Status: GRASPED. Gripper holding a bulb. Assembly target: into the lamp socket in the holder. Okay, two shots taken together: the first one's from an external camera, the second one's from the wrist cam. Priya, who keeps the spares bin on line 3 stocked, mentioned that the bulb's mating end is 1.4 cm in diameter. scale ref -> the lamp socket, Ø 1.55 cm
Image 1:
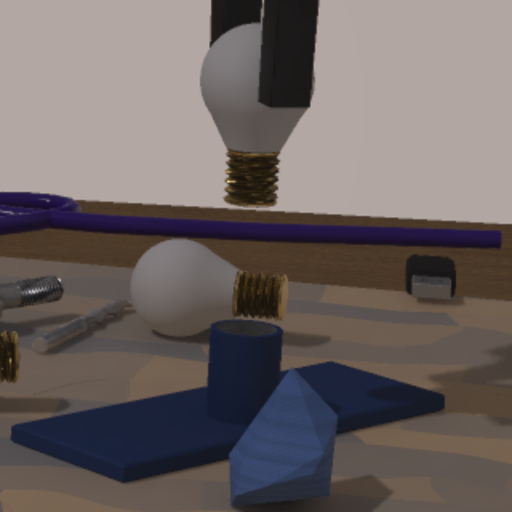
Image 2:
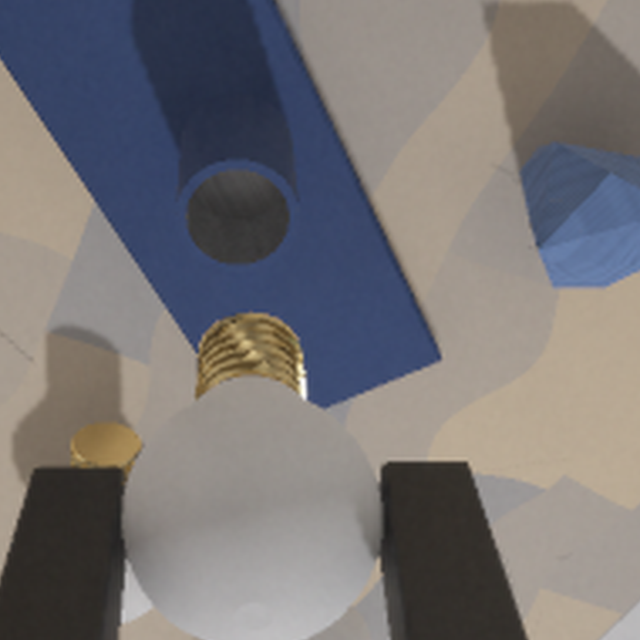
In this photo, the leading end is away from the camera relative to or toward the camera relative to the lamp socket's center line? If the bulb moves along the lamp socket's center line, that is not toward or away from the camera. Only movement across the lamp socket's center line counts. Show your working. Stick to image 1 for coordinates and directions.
Image 1: leading end at (250, 202), lamp socket at (246, 328)
Image 2: leading end at (249, 355), lamp socket at (237, 218)
Let g be the gap along the axis, d the offset away from image 1's camera, and s the offset to the right in image 1
s ≈ -0.9 mm
In image 1 it looks 31.5 mm out along the axis: 0.97 g + 0.24 d = 31.5
In image 2 it looks 1.3 mm across the axis (right is positive): -0.94 d + 0.33 s = 1.3
Solving: g = 32.9 mm, d = -1.7 mm
Answer: Toward
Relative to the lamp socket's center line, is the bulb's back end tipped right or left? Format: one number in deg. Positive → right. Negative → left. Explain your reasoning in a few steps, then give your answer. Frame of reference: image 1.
Leading end at (250, 202)
30 mm back along its center line: (257, 84)
If it were straight, that would be at (257, 84)
The difference has a component of 0.2 px left
At about 4.02 px/mm, that's 0.2 / 4.02 = 0.0 mm
Its back end leans asin(0.0 / 30) = 0° that way
Answer: 0
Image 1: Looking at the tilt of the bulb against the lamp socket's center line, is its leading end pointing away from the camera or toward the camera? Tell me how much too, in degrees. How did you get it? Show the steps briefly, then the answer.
If it were straight, the bulb would be seen about 79° from end-on
It's seen about 79° from end-on
Its back end leans 79 - 79 = 0°
Answer: 0°
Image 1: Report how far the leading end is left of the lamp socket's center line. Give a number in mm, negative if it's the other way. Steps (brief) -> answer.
Leading end at (250, 202), lamp socket at (246, 328)
Gap along the axis ≈ 32.8 mm
Pushed straight in, it lands at (243, 329)
Its miss has a component of 3.6 px left
Scale that way ≈ 3.95 px/mm
Offset = 3.6 / 3.95 = 0.9 mm
Answer: 0.9
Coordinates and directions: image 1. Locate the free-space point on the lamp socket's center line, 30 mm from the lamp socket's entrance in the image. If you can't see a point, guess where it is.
(253, 212)
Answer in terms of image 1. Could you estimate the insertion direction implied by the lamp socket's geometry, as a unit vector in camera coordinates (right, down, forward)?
[-0.04, 0.99, 0.16]
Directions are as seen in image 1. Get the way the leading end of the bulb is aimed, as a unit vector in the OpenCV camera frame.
[-0.04, 0.99, 0.15]
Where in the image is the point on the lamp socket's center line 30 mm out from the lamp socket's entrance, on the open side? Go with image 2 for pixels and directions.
(239, 333)
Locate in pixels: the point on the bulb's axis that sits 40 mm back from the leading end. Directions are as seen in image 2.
(253, 578)
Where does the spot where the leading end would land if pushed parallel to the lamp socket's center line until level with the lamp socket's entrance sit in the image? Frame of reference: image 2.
(246, 227)
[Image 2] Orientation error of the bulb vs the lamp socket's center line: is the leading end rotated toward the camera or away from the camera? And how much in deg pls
0°
